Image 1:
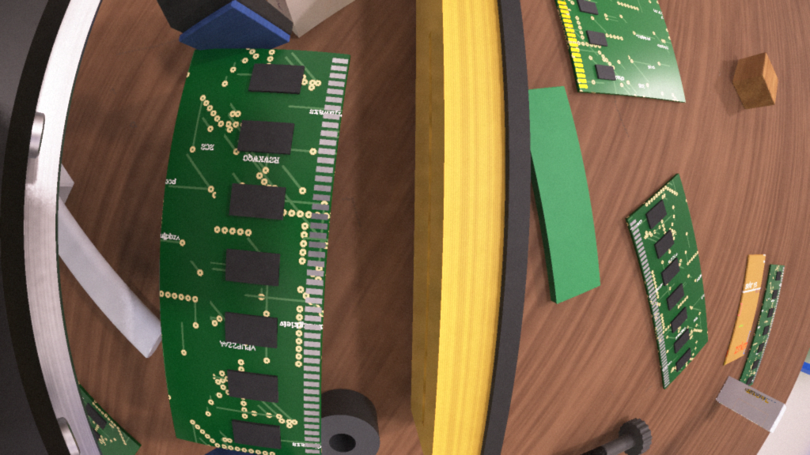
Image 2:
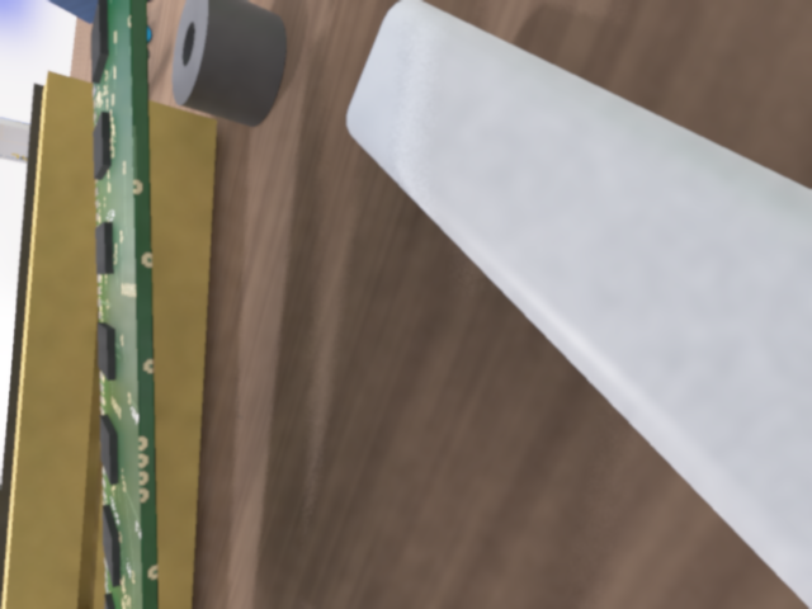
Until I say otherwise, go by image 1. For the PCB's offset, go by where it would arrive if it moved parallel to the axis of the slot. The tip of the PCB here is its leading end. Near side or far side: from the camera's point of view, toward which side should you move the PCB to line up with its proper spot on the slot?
Far side
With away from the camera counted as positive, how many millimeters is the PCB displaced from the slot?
-2 mm
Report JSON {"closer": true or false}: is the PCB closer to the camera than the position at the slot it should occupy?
{"closer": true}
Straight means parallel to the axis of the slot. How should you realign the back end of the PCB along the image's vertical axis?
Tilt it down
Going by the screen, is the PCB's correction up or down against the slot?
The correction is up on the screen.
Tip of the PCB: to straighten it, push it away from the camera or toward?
Toward
